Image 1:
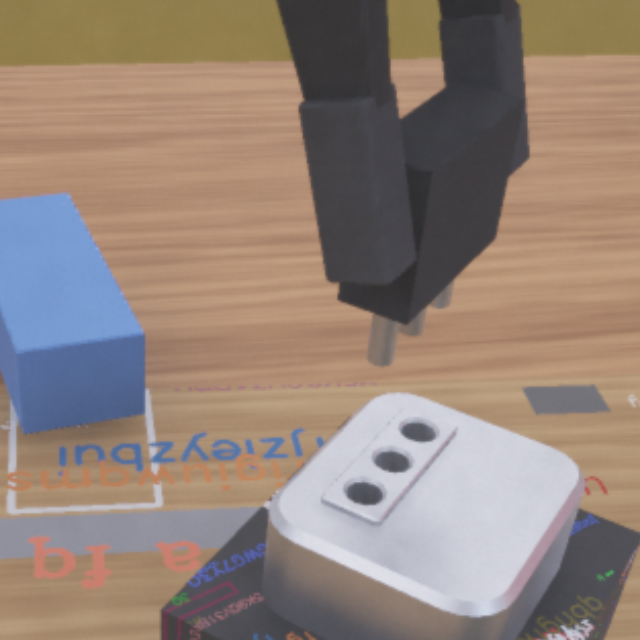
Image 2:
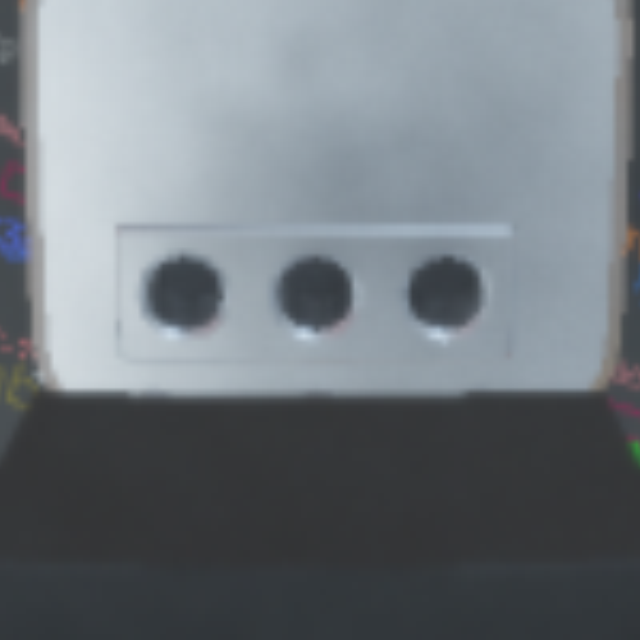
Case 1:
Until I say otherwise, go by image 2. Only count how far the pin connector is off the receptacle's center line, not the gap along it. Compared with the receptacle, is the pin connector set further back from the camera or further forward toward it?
Further back
